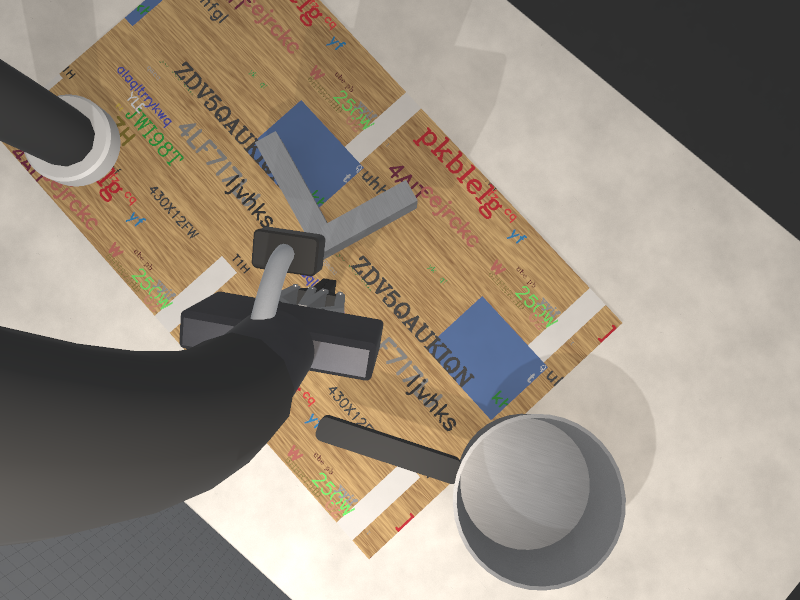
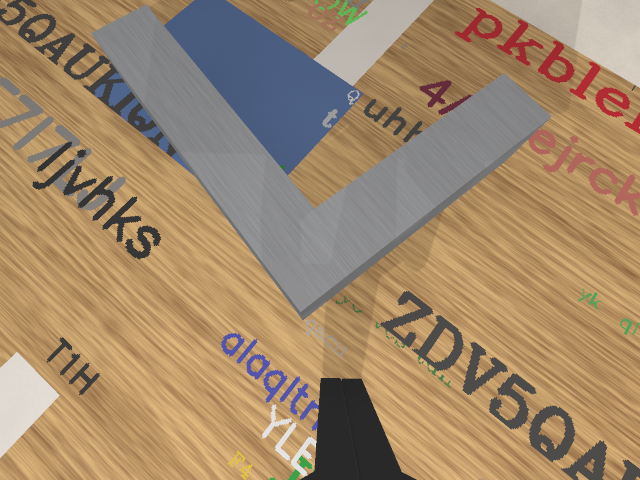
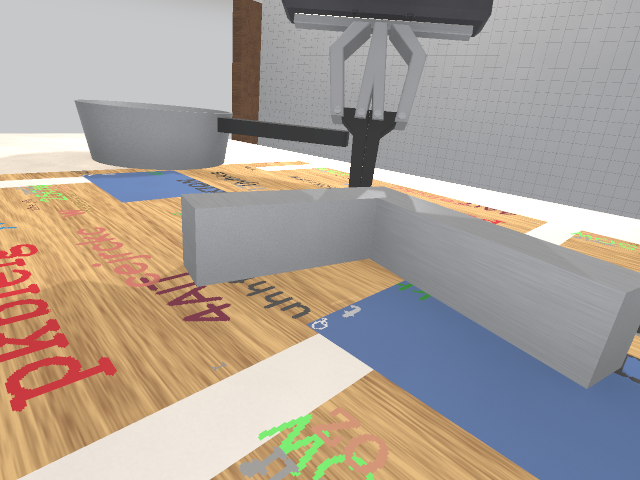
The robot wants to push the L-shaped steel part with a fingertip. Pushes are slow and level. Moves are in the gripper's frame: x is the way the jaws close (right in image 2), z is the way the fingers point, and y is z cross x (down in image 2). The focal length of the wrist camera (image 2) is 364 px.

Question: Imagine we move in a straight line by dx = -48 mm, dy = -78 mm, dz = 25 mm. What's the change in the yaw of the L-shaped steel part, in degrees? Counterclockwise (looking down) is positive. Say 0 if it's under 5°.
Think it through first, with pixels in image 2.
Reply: The push goes from (340, 403) to (217, 168).
In image 2, it goes mostly up.
The center of mass is at (305, 169).
The push's line passes left of the center of mass.
Pushing up, left of the center of mass, turns it clockwise.
Answer: -41
